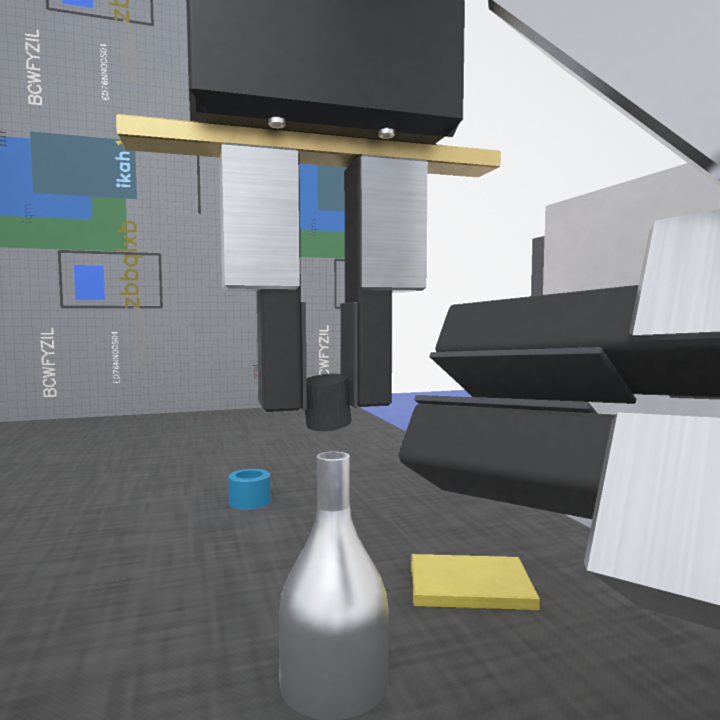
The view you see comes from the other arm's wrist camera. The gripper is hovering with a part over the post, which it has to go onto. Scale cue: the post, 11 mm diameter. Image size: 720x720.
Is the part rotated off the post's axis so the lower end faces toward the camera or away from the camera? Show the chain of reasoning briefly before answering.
If it were straight, the part would be seen about 79° from end-on
It's seen about 71° from end-on
Its top leans 79 - 71 = 8° toward the camera, so its lower end points away from the camera
So: Away
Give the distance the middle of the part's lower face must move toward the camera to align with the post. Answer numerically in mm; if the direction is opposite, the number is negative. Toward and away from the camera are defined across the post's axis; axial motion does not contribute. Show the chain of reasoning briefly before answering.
Lower end at x=329, y=423, post at x=333, y=455
Gap along the axis ≈ 9.5 mm
Pushed straight on, it lands at x=329, y=450
Its miss has a component of 5.0 px away from the camera
Scale that way ≈ 0.76 px/mm
Offset = 5.0 / 0.76 = 6.6 mm
So: 6.6
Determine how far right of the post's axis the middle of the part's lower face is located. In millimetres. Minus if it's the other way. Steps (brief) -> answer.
Lower end at x=329, y=423, post at x=333, y=455
Gap along the axis ≈ 9.5 mm
Pushed straight on, it lands at x=329, y=450
Its miss has a component of 3.7 px left
Scale that way ≈ 2.97 px/mm
Offset = 3.7 / 2.97 = 1.2 mm
So: -1.2
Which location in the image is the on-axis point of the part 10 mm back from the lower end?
x=325, y=395
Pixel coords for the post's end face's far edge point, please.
x=333, y=451
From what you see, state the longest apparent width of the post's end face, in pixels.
33 px
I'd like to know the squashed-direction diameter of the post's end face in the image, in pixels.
9 px
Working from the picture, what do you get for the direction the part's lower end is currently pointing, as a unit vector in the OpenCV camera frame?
[0.09, 0.97, 0.23]
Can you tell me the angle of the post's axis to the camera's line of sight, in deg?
75°
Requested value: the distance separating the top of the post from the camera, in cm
18.2 cm
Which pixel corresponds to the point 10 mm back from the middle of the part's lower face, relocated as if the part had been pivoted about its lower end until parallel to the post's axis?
x=328, y=394
